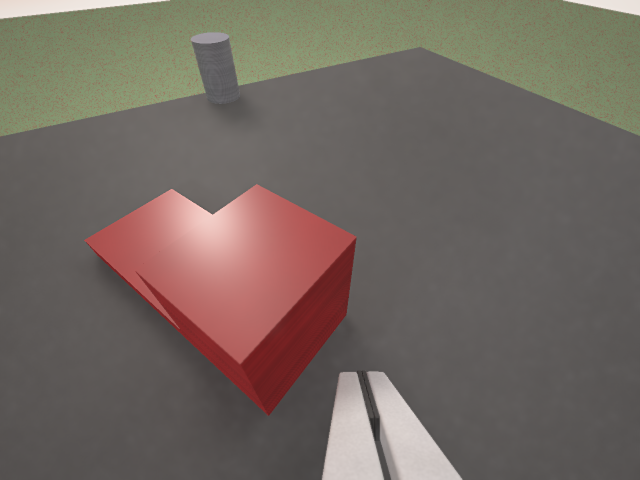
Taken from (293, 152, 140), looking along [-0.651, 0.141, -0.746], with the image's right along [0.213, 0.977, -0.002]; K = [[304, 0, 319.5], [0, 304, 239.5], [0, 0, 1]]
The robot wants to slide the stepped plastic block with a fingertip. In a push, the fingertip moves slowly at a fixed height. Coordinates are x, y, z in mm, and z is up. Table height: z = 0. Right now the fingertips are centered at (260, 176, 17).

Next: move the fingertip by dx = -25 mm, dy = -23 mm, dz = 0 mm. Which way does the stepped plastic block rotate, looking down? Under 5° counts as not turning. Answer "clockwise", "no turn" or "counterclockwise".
no turn

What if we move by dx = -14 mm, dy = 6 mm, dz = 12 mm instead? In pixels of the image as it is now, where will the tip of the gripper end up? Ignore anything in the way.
(369, 329)
